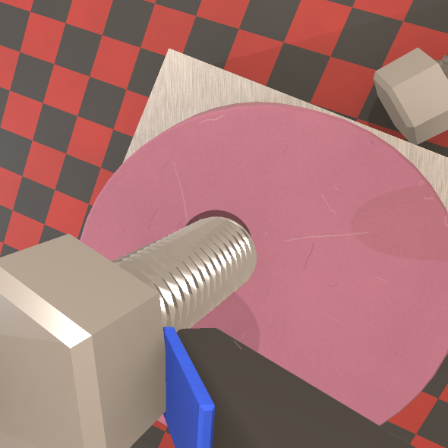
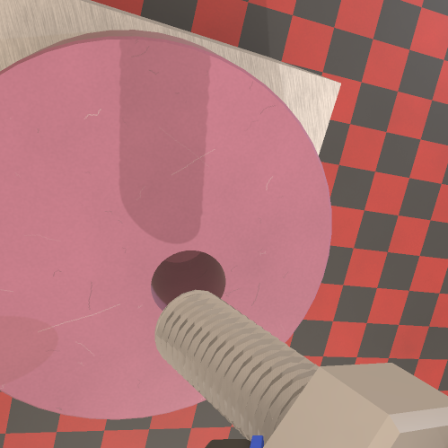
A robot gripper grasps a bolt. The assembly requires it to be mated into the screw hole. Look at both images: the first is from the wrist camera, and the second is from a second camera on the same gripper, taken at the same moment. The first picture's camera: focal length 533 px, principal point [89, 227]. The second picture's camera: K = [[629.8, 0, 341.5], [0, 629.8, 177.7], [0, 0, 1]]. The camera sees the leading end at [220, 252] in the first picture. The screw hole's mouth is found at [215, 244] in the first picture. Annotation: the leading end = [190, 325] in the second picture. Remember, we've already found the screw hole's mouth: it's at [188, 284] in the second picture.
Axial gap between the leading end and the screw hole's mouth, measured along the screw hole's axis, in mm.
18 mm
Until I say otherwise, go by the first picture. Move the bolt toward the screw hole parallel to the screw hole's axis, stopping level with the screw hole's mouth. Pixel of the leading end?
[221, 234]
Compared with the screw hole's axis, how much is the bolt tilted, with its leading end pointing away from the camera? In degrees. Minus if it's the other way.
-1
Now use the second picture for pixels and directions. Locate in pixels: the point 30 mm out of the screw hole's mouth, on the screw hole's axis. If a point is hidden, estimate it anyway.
[199, 336]
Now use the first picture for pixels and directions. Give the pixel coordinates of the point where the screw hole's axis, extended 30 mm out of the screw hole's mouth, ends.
[211, 278]
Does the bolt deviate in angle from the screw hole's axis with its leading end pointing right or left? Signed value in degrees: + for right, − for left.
21
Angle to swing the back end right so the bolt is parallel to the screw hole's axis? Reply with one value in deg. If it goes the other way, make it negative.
21
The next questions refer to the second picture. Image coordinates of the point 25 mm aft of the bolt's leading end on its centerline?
[240, 367]
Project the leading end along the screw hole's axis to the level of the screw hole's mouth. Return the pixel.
[184, 295]
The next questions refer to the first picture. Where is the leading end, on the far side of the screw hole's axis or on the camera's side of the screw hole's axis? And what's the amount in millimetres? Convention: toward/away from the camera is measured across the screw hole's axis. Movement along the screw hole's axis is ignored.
3 mm to the camera's side
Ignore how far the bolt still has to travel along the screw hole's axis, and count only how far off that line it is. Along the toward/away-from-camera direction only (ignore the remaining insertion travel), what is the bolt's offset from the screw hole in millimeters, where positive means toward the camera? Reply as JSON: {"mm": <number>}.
{"mm": 3}
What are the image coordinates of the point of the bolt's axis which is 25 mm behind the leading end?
[175, 280]
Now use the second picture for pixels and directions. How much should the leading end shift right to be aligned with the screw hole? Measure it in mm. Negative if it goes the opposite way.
2
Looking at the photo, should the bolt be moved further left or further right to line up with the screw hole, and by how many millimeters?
Further right, 2 mm
